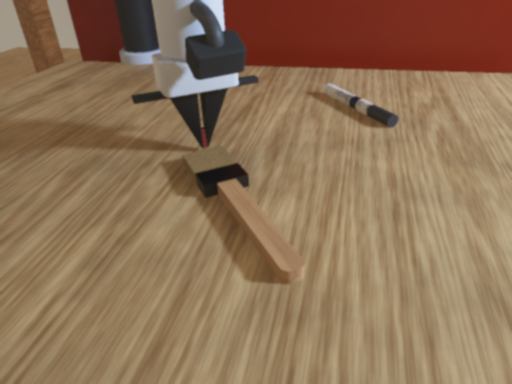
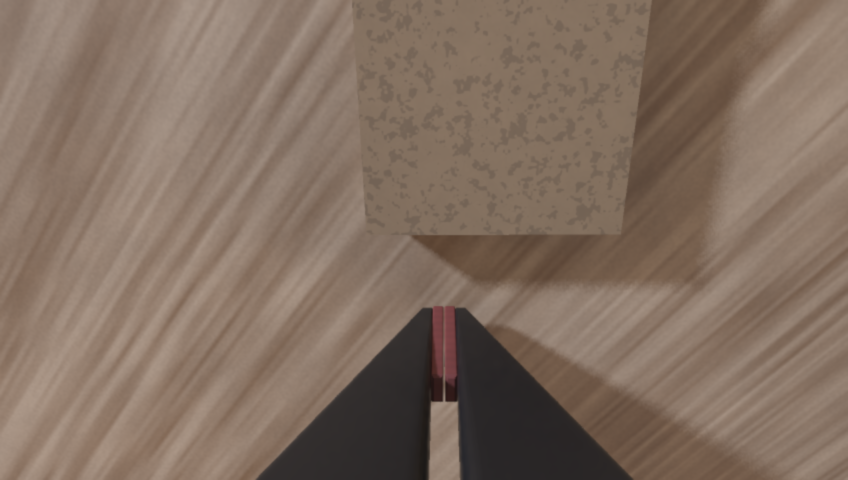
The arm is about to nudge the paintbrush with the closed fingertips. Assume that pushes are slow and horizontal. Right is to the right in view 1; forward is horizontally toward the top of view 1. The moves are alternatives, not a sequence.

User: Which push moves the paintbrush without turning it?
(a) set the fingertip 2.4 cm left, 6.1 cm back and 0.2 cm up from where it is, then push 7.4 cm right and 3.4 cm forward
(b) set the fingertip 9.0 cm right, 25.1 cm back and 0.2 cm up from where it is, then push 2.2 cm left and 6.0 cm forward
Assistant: (b)

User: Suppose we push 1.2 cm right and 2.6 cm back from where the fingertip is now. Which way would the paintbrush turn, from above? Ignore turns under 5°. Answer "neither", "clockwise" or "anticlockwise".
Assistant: neither

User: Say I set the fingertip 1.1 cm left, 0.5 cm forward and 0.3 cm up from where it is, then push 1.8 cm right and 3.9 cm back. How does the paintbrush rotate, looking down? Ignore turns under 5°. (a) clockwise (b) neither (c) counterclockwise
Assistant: b

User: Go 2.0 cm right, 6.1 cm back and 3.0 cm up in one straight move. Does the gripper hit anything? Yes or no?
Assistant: No

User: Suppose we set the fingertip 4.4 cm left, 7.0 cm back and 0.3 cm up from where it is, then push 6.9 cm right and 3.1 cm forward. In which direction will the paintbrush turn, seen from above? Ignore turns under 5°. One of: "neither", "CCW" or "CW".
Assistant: CW

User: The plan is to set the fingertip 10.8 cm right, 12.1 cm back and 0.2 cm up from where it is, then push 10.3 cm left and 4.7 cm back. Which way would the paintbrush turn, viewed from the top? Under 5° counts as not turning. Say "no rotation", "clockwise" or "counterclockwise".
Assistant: clockwise

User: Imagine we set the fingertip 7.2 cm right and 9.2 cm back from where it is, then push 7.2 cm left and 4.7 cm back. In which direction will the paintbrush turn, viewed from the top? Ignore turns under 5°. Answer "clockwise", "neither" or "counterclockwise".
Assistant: clockwise

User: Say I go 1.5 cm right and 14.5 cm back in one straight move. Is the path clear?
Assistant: No

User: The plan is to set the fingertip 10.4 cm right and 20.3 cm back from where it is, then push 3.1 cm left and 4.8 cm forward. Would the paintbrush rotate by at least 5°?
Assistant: No.

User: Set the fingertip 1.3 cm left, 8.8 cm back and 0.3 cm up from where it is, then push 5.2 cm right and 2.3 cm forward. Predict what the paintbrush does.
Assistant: It slides, and turns clockwise by about 20° (seen from above).

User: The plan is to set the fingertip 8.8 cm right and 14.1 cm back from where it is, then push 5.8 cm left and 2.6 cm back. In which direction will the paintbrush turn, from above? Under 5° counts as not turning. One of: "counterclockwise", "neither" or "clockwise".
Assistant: clockwise
